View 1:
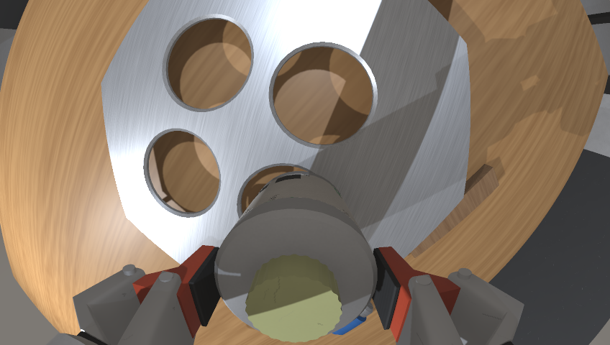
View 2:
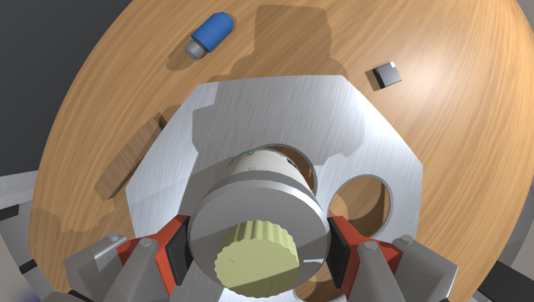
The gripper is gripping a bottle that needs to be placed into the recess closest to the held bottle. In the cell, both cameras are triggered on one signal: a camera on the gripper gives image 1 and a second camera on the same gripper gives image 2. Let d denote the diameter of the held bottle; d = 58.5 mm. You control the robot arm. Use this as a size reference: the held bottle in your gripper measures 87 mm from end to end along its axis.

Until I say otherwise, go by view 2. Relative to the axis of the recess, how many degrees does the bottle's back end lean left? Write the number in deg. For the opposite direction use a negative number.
0.5
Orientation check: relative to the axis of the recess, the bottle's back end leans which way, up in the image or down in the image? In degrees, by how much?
Down, 6.4 degrees
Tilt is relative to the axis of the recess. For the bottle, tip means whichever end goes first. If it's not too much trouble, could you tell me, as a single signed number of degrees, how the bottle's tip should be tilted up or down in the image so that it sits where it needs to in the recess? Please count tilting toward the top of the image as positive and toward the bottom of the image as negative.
-6.4°
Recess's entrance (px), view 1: (284, 211)
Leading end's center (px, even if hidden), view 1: (299, 216)
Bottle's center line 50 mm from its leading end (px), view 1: (296, 255)
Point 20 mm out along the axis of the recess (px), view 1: (281, 226)
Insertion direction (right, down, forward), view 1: [0.01, -0.28, 0.96]
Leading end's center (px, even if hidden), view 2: (262, 187)
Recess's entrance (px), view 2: (275, 186)
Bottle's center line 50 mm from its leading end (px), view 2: (259, 221)
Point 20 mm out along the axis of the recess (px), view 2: (276, 193)
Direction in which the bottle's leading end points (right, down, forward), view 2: [0.00, -0.17, 0.99]
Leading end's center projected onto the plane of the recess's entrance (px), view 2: (262, 185)
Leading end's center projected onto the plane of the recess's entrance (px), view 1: (299, 212)
